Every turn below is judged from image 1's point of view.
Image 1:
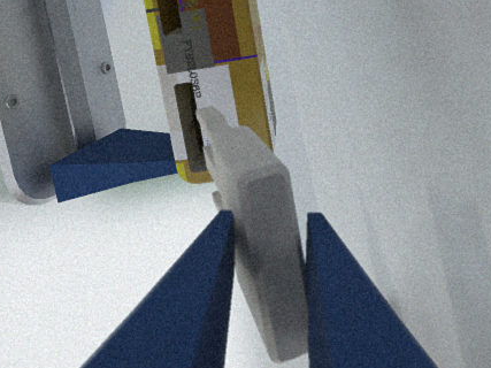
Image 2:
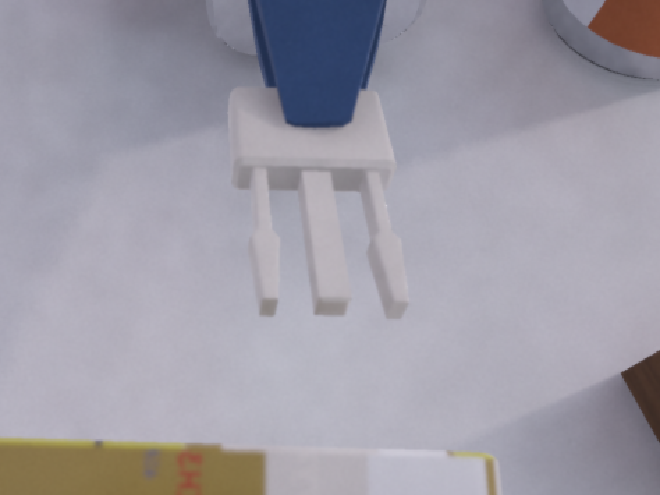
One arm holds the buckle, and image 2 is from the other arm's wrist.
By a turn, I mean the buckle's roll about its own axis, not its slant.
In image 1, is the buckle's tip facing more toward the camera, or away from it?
Away

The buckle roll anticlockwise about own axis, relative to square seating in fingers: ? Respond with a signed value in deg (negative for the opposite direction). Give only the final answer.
11

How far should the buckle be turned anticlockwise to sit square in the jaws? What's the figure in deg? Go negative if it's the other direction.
-11
